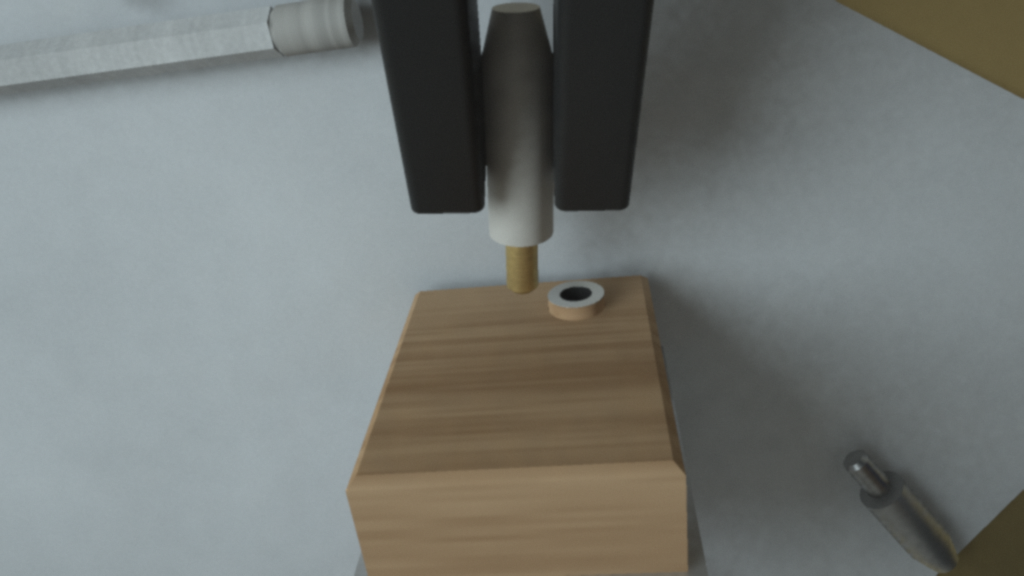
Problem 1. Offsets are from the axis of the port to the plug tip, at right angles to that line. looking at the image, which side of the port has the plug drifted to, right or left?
left
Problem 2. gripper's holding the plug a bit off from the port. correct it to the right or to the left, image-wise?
to the right
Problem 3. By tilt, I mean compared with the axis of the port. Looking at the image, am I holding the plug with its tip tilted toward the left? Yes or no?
Yes
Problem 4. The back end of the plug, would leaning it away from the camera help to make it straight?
Yes
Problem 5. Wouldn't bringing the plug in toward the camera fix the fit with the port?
No
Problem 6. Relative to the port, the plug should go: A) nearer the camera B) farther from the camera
B
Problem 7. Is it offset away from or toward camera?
Toward
